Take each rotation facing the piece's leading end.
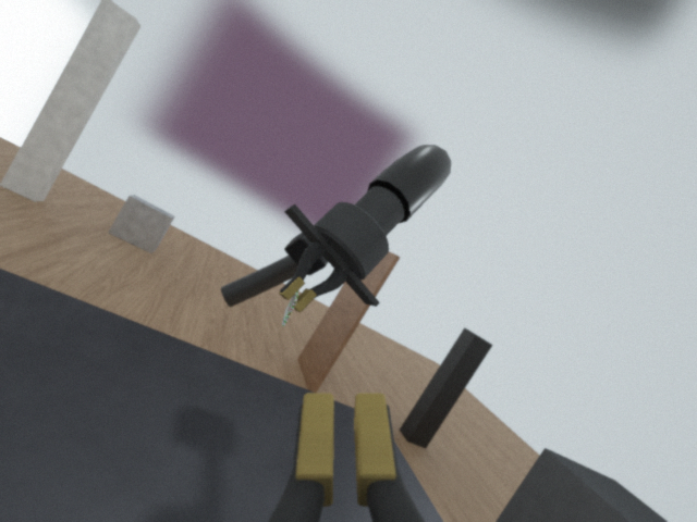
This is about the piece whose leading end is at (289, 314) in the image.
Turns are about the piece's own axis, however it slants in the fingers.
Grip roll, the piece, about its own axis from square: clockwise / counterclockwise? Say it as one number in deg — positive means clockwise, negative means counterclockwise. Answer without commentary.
-23
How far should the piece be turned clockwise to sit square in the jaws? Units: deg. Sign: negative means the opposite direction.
23
